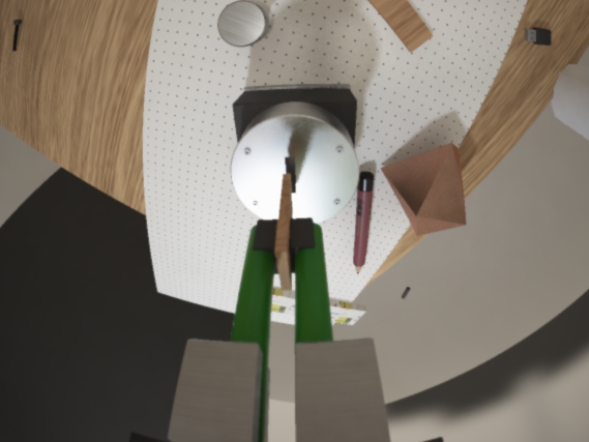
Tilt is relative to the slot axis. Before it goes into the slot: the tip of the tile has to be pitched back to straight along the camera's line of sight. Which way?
Toward the lens
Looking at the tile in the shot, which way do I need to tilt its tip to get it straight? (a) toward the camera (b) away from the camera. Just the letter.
a
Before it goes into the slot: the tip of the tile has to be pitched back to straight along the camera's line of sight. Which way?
Toward the lens
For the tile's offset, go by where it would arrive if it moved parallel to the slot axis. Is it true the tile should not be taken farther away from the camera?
Yes
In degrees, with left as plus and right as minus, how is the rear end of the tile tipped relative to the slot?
-2°
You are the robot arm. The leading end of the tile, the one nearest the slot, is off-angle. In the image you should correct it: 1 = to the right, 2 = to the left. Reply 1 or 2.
1
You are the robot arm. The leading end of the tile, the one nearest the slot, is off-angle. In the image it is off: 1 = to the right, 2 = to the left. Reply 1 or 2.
2
